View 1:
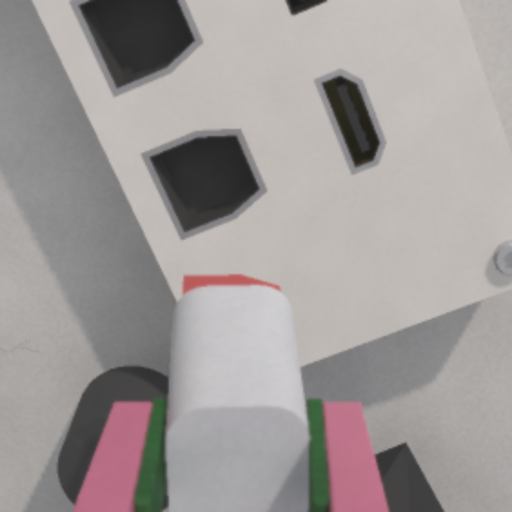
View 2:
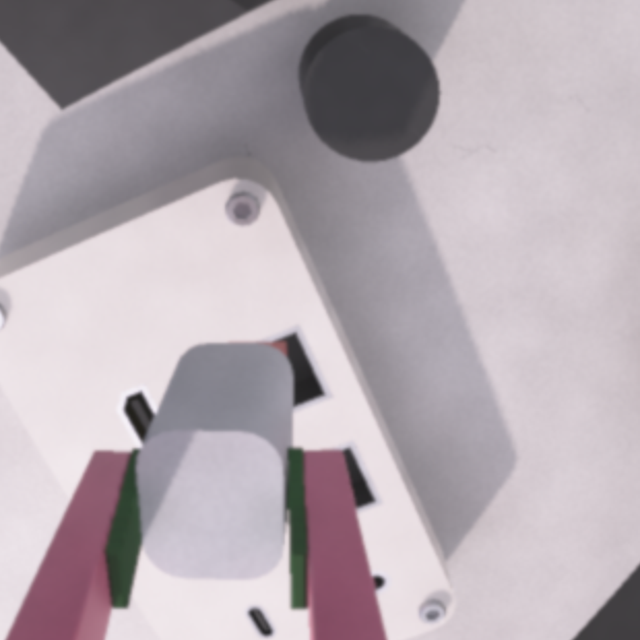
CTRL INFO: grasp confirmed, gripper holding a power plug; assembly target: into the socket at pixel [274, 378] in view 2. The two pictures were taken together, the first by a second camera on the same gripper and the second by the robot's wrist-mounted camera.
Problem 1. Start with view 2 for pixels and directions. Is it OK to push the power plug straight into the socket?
No. Tilt the power plug's tail end 3.9° to the right and 5.8° further from the camera, pivoting on its tip. Roll it 22.6° anticlockwise, as seen from its tail end. Move the power plug 5.4 mm to the right and 12.6 mm further from the camera. Then guide it straight in.
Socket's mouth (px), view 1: [207, 179]
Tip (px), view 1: [232, 314]
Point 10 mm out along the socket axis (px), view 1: [202, 196]
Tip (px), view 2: [240, 382]
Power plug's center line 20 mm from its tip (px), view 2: [227, 438]
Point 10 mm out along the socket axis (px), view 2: [274, 405]
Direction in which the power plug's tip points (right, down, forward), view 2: [0.05, -0.20, 0.98]
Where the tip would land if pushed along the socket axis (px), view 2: [243, 313]
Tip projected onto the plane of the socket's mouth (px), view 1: [240, 253]
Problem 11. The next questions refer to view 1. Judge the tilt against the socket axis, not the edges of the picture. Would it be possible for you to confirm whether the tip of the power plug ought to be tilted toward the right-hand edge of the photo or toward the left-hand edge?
It ought to be tilted toward the right-hand edge.
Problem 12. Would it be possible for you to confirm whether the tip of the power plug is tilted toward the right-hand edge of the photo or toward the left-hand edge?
It is tilted toward the left-hand edge.
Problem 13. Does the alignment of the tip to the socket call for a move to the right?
No
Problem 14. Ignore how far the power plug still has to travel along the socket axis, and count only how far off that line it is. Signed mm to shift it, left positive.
7.5 mm
